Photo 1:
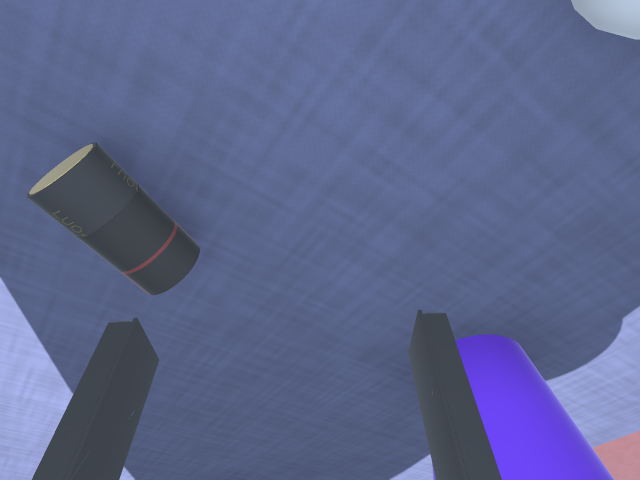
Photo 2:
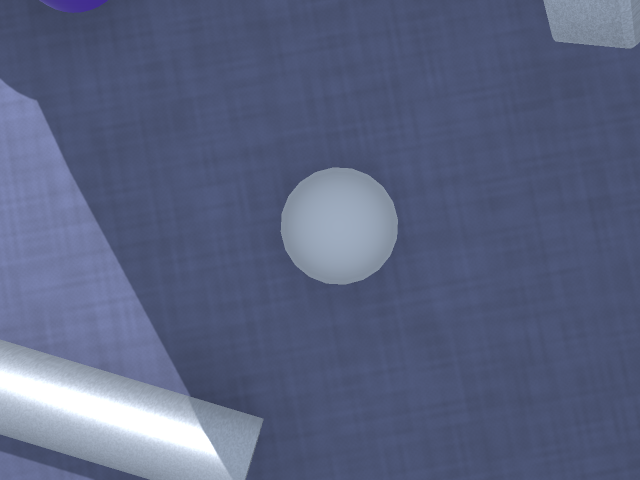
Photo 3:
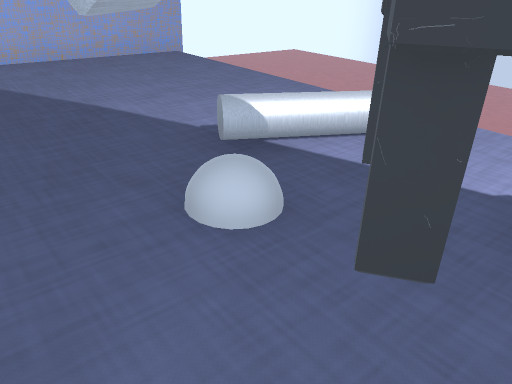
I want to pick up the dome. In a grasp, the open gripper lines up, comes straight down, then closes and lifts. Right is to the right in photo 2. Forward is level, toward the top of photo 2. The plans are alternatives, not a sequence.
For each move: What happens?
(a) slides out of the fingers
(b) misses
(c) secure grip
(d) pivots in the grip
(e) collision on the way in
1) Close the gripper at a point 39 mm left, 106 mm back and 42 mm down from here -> b
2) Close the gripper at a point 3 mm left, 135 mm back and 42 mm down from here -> a
